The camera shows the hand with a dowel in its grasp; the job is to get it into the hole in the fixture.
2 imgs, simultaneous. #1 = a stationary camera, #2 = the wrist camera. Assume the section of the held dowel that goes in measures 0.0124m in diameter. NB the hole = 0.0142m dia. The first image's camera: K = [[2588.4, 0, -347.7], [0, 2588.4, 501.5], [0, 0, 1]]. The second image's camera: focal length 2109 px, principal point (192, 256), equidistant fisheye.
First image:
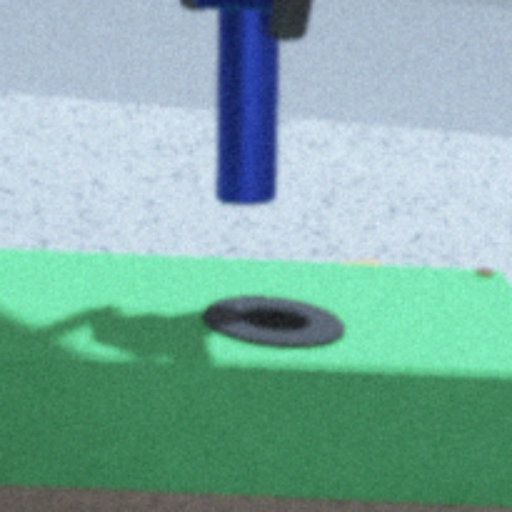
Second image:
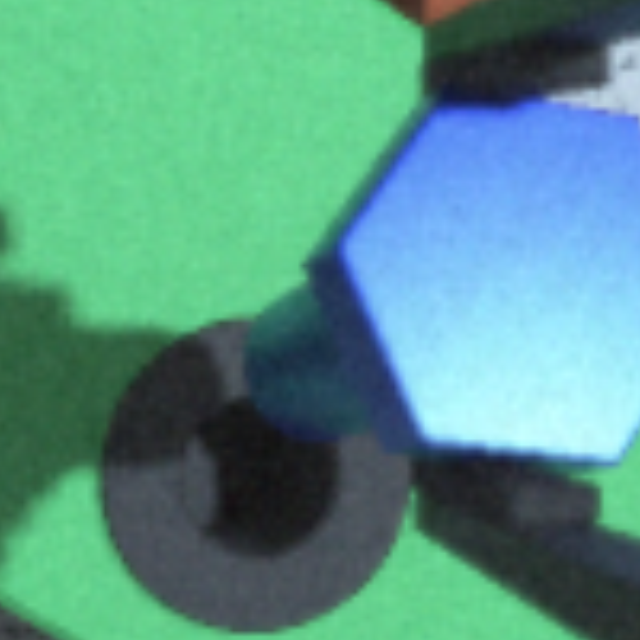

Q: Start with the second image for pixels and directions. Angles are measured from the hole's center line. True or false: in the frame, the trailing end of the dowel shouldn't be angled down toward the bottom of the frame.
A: False
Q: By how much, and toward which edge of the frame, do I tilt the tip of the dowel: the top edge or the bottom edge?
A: 10° toward the top edge
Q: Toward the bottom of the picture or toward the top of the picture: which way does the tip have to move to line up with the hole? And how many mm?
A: 11.3 mm down
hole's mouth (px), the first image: (273, 318)
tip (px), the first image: (246, 201)
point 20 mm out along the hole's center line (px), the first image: (287, 224)
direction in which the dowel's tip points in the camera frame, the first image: [0.05, 0.96, 0.27]
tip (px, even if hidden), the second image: (316, 365)
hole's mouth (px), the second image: (260, 476)
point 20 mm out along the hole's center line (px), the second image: (320, 503)
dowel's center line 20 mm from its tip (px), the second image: (393, 333)
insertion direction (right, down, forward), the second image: [-0.21, -0.01, 0.98]
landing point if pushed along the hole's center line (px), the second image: (251, 351)
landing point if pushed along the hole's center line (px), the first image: (232, 301)
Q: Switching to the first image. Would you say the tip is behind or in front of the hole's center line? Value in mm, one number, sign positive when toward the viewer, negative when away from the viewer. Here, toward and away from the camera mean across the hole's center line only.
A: -7.3
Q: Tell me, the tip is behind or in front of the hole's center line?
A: behind
